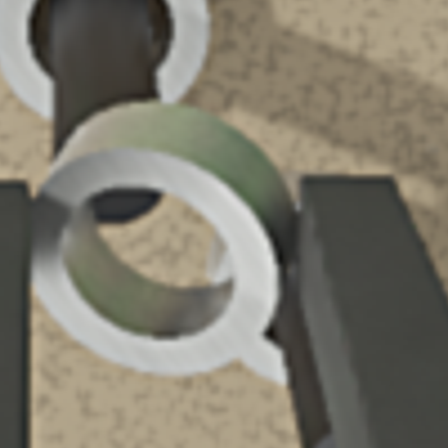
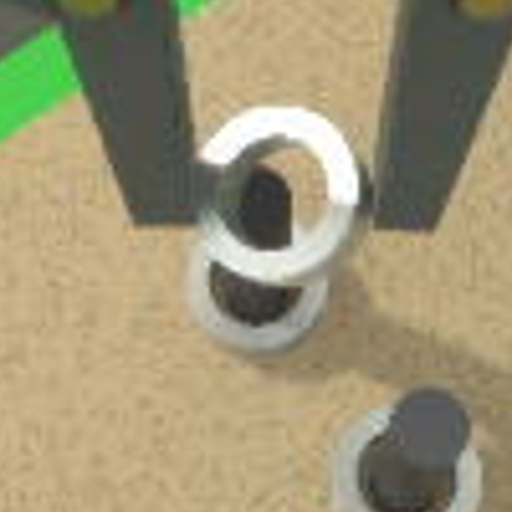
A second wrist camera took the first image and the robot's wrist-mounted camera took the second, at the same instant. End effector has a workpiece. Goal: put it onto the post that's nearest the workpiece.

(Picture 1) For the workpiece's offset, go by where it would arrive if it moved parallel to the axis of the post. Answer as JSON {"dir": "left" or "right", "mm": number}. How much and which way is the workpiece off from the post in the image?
{"dir": "right", "mm": 5}

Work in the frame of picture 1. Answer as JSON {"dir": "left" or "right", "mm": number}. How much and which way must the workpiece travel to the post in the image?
{"dir": "left", "mm": 5}

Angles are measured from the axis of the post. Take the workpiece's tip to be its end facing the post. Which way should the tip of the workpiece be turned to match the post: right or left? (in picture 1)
Left

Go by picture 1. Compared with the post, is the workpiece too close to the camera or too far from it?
Too far

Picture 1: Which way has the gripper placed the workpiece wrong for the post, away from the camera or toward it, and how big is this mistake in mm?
Away from the camera, 2 mm.

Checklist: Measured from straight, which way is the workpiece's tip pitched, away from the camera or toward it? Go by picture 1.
The tip is pitched 7° toward the camera.
